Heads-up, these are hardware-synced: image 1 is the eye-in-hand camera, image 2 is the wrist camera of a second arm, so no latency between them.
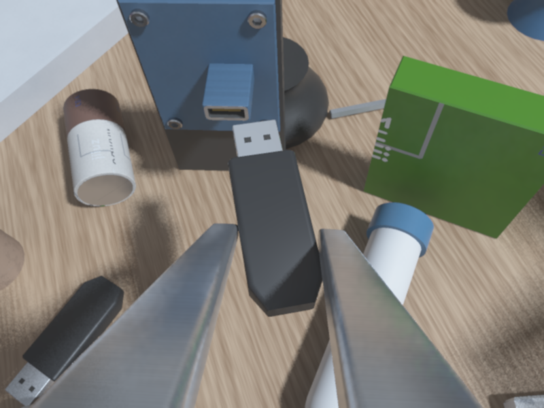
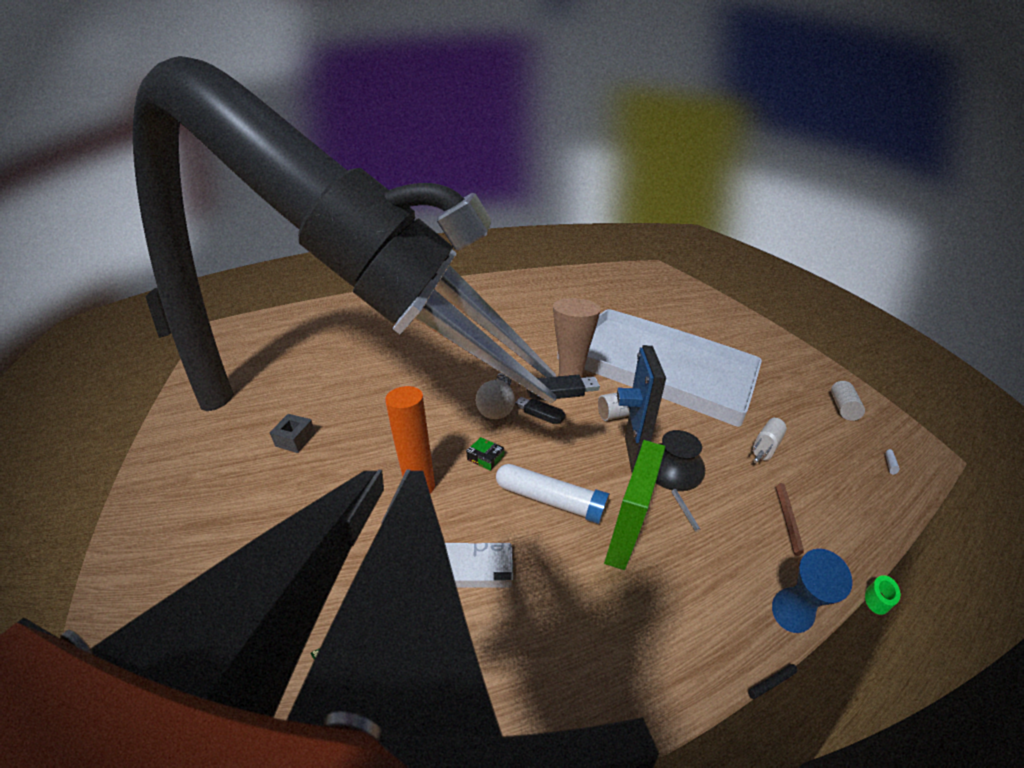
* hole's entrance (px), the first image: [226, 113]
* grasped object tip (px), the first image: [254, 127]
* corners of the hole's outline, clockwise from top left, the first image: [207, 108], [244, 108], [245, 118], [209, 117]
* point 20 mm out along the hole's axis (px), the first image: [220, 162]
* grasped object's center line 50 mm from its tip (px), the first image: [288, 297]
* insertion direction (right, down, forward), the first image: [0.05, -0.87, 0.49]
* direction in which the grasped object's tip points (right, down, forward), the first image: [-0.18, -0.86, 0.47]
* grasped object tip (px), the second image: [597, 383]
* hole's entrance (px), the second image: [618, 396]
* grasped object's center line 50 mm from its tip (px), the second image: [531, 389]
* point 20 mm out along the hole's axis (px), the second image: [593, 395]
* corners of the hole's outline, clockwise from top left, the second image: [617, 389], [619, 398], [618, 403], [616, 394]
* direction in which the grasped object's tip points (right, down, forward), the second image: [0.99, -0.09, 0.12]
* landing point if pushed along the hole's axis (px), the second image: [623, 385]
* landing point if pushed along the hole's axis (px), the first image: [259, 72]
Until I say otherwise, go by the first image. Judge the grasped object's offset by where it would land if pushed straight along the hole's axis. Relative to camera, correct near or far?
Far
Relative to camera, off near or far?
Near
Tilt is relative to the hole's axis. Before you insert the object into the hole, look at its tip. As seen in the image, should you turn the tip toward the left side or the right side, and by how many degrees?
The right side, 13.3 degrees
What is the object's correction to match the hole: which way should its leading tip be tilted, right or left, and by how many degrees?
Right, 13.3 degrees
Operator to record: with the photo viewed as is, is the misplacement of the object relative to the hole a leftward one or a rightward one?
Rightward
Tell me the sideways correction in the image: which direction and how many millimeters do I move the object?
Left, 9 mm
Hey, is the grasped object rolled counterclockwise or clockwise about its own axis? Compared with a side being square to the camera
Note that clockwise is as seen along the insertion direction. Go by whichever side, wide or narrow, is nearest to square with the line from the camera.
clockwise
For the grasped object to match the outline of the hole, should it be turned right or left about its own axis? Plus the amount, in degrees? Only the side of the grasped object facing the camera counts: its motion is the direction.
left, 2.6°
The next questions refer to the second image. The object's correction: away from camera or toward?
Away from the camera.
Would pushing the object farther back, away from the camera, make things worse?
No
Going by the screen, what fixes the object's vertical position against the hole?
Bring it lower
